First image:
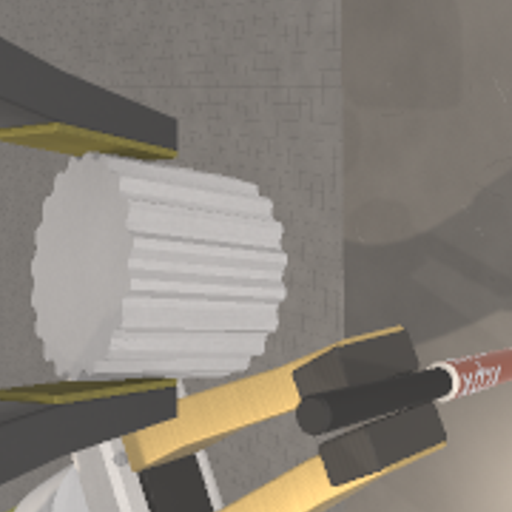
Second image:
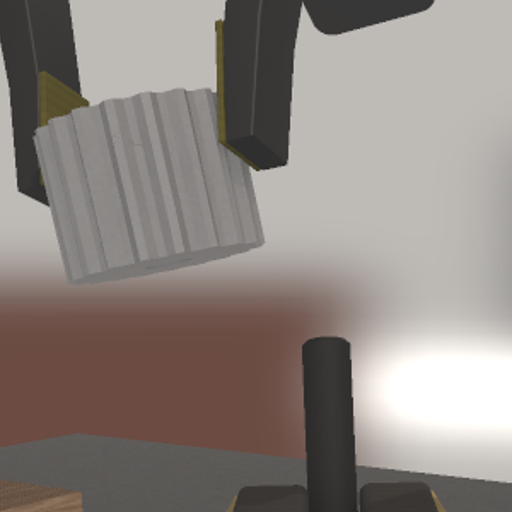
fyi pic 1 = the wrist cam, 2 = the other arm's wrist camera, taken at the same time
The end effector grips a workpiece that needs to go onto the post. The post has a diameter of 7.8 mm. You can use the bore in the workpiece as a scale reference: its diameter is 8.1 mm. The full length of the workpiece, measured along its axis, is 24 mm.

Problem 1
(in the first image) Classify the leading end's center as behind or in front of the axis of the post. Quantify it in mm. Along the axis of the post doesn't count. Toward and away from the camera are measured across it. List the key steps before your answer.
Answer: The first image: leading end at [227, 277], post at [311, 415]
The second image: leading end at [167, 264], post at [325, 341]
Let g be the gap along the axis, d the offset away from the first image's camera, and s the offset downward in the first image
s ≈ -25.9 mm
In the first image it looks 8.2 mm out along the axis: 0.59 g + 0.8 d + 0.13 s = 8.2
In the second image it looks 13.9 mm out along the axis: 0.97 g + 0.22 d + 0.06 s = 13.9
Solving: g = 15.2 mm, d = 3.3 mm
=> 3.3 mm behind
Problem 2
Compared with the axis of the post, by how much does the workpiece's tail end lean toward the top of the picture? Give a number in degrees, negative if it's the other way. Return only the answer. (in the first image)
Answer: 5
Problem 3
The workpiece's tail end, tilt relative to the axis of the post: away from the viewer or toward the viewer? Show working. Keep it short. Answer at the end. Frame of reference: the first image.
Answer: Leading end at [227, 277]
20 mm back along its center line: [104, 267]
If it were straight, that would be at [129, 273]
The difference has a component of 30.3 px away from the viewer
At about 5.22 px/mm, that's 30.3 / 5.22 = 5.8 mm
Its tail end leans asin(5.8 / 20) = 17° that way, so its leading end points toward the viewer
=> Away
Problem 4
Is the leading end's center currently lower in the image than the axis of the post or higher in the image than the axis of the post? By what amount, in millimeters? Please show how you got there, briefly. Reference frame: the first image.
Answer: Leading end at [227, 277], post at [311, 415]
Gap along the axis ≈ 15.3 mm
Pushed straight on, it lands at [284, 279]
Its miss has a component of 138.7 px toward the top of the picture
Scale that way ≈ 5.35 px/mm
Offset = 138.7 / 5.35 = 25.9 mm
=> 25.9 mm higher
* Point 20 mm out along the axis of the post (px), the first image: [237, 434]
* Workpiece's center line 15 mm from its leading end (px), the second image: [147, 173]
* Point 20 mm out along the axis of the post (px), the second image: [320, 220]
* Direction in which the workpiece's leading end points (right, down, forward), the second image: [0.21, 0.97, 0.13]
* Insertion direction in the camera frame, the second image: [0.04, 0.99, -0.13]
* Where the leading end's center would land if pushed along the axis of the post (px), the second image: [169, 354]
